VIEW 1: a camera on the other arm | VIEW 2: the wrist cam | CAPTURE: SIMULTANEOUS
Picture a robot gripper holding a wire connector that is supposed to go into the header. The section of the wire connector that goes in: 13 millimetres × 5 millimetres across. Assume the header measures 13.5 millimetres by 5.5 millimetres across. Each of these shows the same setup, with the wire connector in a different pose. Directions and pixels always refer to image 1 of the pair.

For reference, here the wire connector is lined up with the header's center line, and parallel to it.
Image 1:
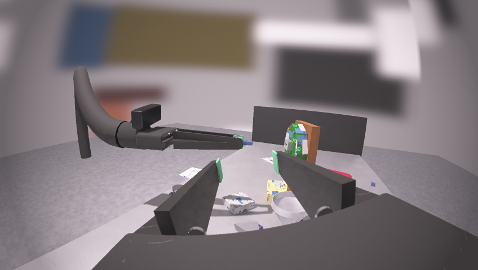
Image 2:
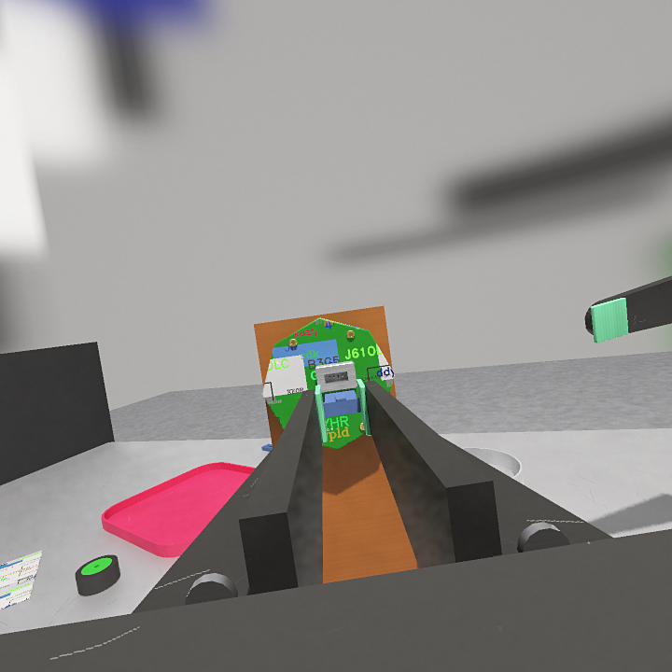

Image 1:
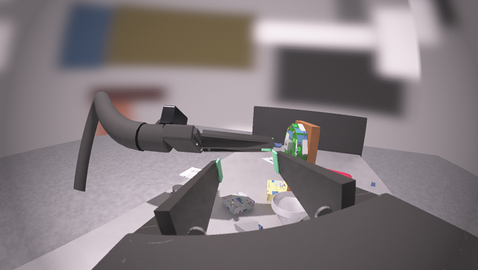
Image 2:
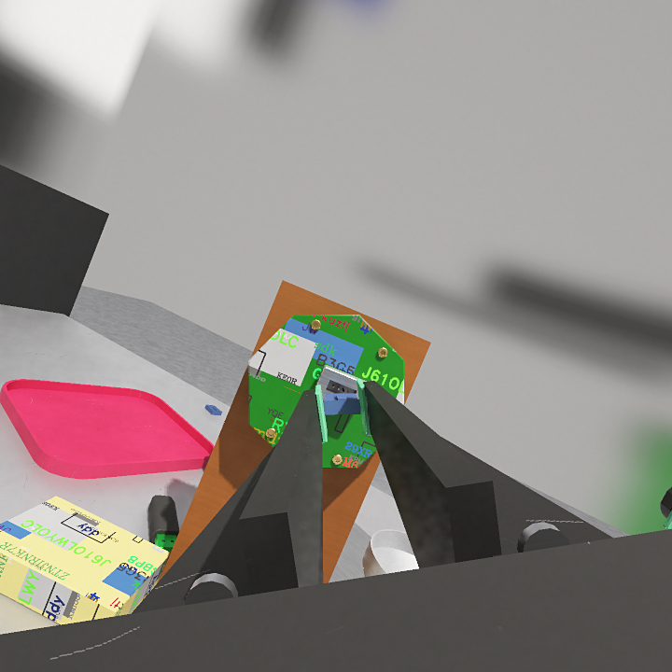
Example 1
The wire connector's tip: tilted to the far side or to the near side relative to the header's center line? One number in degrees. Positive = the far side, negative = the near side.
-0.7
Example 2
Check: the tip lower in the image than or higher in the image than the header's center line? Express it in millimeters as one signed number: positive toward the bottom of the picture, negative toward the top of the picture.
+2.3
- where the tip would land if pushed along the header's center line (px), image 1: (285, 146)
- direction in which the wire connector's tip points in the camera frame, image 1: [1.00, 0.09, 0.00]

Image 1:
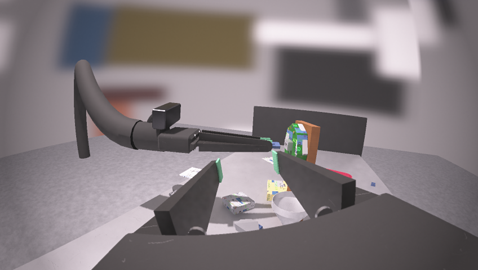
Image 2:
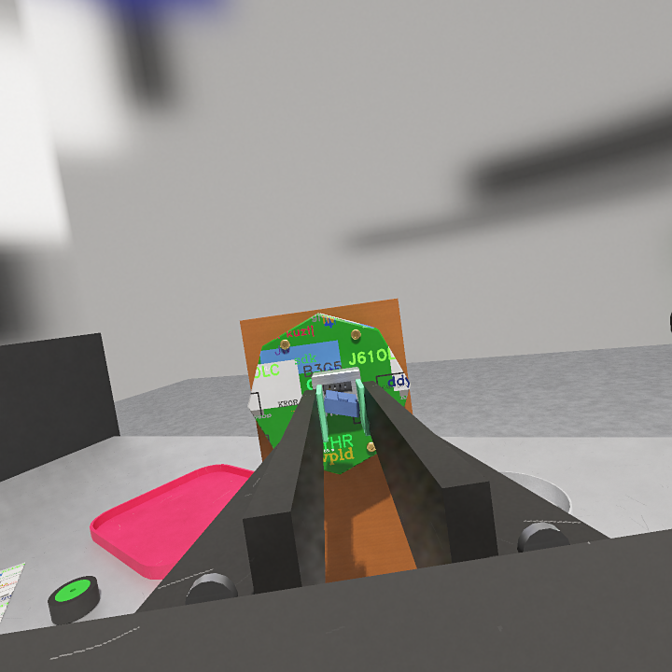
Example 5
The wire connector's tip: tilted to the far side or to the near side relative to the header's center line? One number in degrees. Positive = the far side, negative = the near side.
+2.9
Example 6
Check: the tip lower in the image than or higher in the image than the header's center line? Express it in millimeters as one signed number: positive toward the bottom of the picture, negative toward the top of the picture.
+2.0
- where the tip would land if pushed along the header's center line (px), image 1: (285, 145)
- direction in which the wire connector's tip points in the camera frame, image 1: [1.00, 0.07, 0.07]

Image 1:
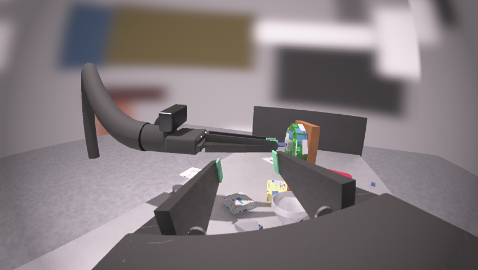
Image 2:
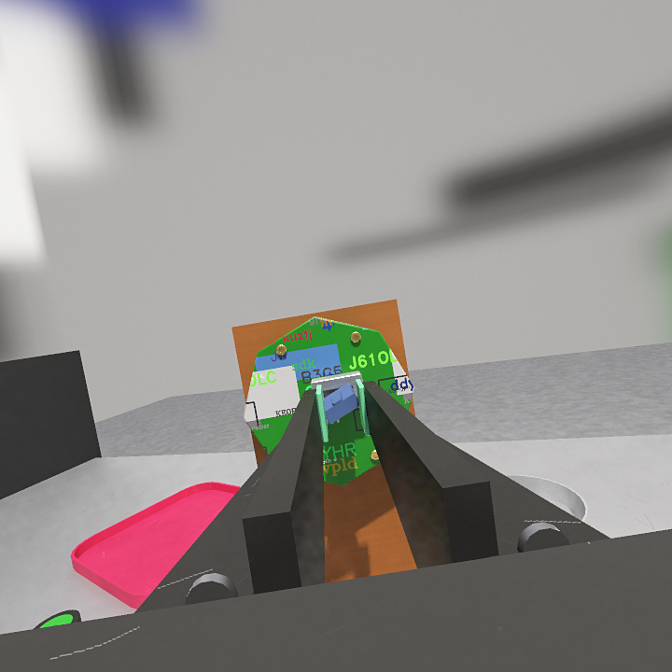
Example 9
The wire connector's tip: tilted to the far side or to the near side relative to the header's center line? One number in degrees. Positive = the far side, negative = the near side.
-0.7
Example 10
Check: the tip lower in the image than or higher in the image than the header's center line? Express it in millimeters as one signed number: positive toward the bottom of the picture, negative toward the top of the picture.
0.0
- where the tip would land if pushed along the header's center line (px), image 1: (285, 144)
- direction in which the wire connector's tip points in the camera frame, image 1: [1.00, -0.03, 0.01]

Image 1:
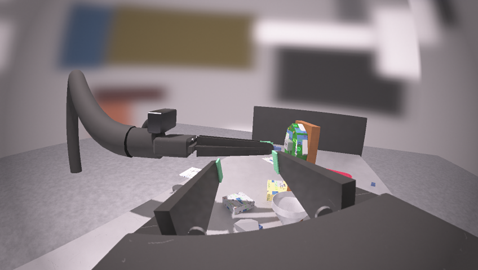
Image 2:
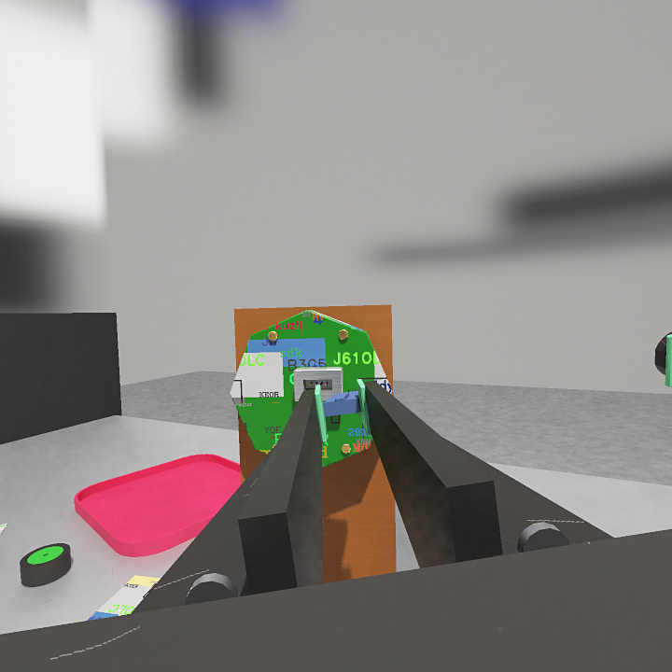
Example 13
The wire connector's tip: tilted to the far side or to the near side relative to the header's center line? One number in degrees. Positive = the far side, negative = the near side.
-8.3
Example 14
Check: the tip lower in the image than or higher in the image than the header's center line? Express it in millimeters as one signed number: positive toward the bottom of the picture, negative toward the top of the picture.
+7.0
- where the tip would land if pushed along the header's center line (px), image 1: (287, 149)
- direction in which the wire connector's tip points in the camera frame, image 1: [0.99, 0.08, -0.13]

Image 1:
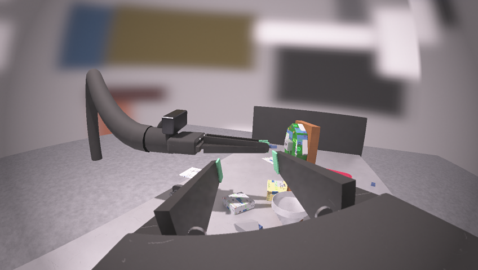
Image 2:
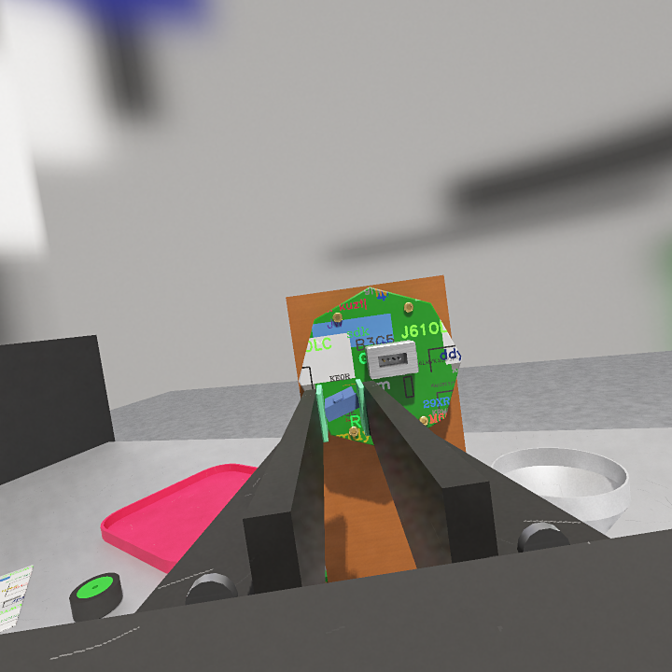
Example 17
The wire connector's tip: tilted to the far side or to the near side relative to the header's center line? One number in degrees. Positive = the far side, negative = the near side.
0.0
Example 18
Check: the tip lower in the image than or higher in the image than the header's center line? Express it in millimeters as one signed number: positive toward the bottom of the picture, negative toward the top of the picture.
+4.9
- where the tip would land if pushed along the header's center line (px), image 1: (281, 147)
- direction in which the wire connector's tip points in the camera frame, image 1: [1.00, 0.05, 0.02]
